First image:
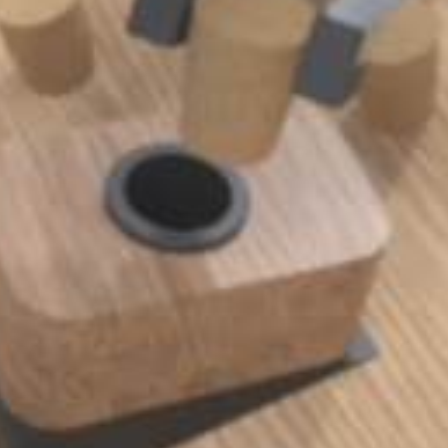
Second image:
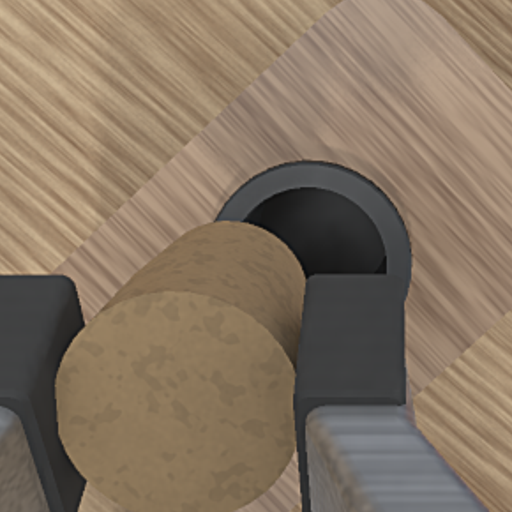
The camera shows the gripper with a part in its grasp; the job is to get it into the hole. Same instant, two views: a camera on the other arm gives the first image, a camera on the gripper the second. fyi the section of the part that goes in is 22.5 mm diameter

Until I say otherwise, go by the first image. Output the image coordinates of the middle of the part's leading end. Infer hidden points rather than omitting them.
[227, 136]
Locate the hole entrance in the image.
[178, 191]
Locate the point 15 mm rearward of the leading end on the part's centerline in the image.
[241, 75]
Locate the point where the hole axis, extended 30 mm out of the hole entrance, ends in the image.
[198, 85]
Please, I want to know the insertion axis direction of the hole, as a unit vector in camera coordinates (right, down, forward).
[-0.23, 0.73, 0.65]
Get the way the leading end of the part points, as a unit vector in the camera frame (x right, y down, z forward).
[-0.25, 0.80, 0.54]
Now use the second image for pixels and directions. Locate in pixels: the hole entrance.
[308, 265]
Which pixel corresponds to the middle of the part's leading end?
[230, 295]
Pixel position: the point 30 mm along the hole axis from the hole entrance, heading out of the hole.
[282, 319]
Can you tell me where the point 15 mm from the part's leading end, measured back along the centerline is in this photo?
[207, 345]
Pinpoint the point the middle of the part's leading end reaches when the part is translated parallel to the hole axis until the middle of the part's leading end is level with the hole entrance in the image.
[254, 263]
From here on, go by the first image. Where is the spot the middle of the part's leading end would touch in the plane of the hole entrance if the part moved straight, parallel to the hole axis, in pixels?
[212, 205]
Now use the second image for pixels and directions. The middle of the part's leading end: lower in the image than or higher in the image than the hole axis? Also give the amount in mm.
0.3 mm higher
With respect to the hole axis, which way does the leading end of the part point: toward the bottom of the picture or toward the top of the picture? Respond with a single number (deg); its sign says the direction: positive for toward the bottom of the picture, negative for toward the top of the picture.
-8
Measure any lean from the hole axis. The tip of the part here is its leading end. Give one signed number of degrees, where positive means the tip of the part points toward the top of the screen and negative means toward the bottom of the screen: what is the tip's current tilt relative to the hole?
8
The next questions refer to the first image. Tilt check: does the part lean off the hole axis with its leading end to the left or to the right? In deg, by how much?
1 degree left
